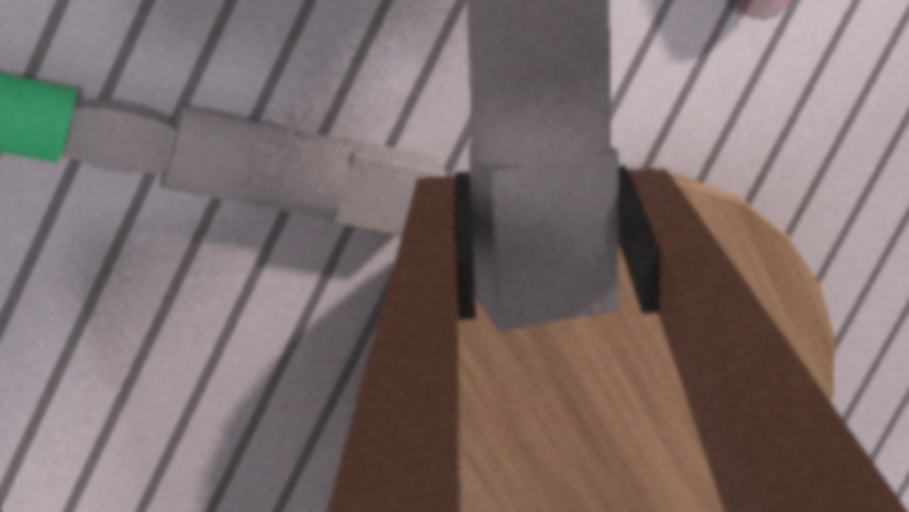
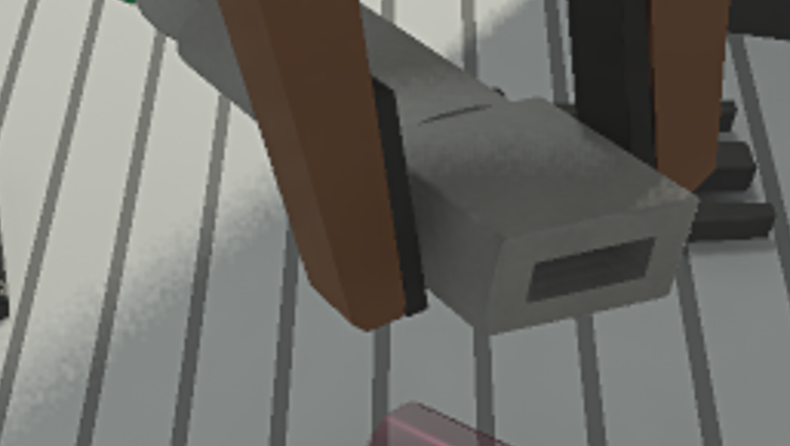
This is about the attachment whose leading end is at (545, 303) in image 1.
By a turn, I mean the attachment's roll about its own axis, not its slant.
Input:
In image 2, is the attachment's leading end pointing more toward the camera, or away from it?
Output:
toward

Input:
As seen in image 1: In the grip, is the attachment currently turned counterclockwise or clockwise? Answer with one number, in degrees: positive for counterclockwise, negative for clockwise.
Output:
16

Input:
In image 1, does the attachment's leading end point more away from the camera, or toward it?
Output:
away
